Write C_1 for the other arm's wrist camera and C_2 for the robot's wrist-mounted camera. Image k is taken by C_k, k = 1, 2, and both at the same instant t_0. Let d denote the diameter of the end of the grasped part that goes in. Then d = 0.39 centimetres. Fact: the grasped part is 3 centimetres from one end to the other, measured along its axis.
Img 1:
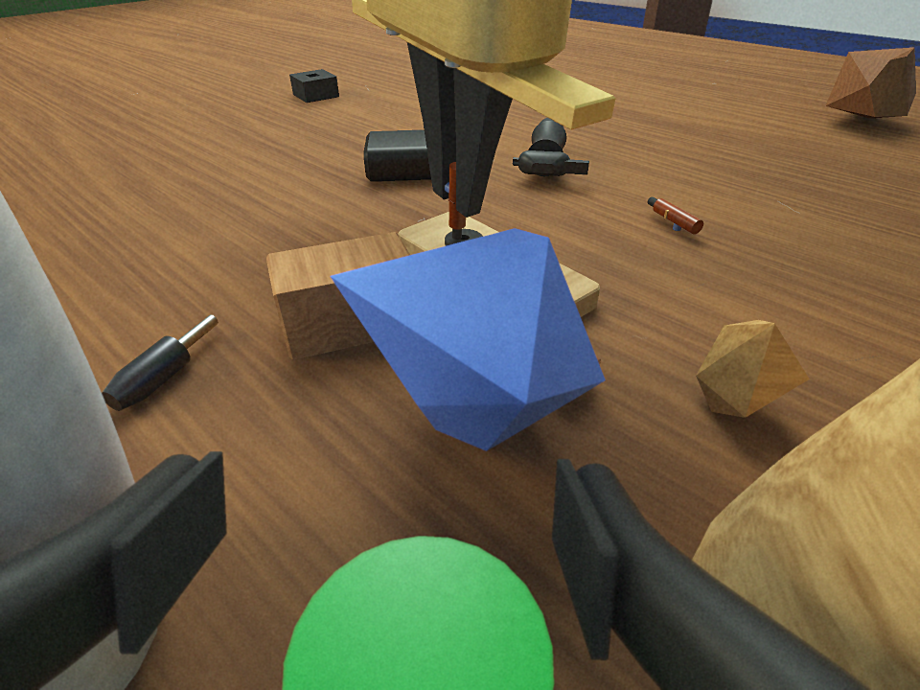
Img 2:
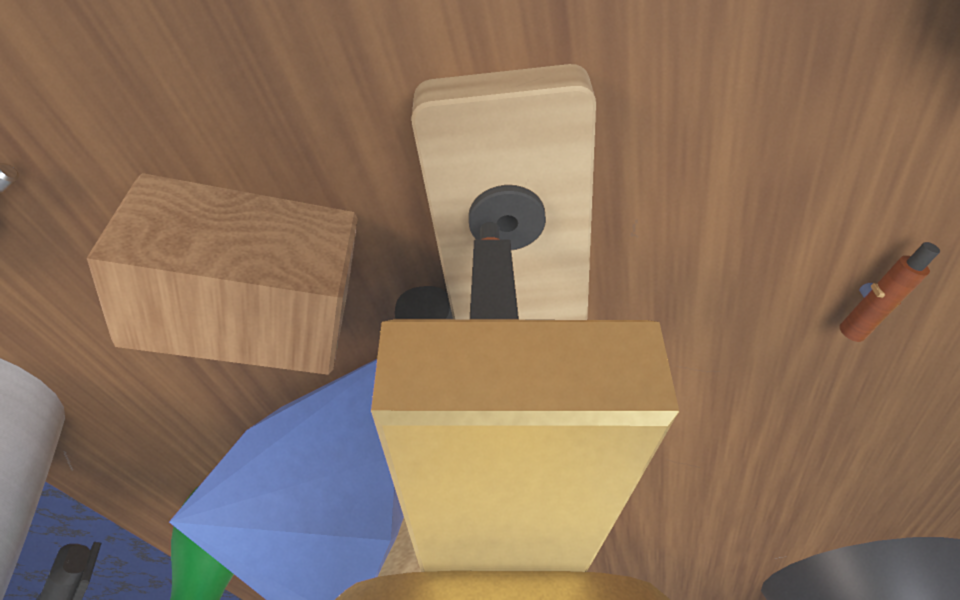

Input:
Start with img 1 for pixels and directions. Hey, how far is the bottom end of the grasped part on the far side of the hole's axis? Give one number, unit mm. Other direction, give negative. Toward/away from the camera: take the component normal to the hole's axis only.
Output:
-2.1
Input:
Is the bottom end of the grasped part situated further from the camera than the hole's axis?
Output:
no
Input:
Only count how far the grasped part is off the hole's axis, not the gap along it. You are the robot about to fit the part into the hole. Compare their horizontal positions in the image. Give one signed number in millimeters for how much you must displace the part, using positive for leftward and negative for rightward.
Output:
-2.9 mm
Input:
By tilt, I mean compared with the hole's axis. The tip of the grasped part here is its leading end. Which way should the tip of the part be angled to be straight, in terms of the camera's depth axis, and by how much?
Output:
Toward the camera, 5°
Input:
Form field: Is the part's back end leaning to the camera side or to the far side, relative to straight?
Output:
The back end leans 5° to the camera side.
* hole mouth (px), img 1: (464, 237)
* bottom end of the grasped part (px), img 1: (456, 237)
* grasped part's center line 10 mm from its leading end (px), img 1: (457, 214)
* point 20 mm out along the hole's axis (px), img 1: (463, 189)
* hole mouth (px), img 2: (507, 223)
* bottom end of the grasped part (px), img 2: (490, 228)
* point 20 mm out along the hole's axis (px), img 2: (512, 295)
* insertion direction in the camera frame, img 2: [-0.02, -0.73, 0.68]
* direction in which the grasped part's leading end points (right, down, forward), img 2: [0.00, -0.79, 0.61]
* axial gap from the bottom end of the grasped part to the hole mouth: 1.3 mm
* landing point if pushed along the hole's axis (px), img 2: (489, 224)
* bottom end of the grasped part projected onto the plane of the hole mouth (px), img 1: (456, 240)
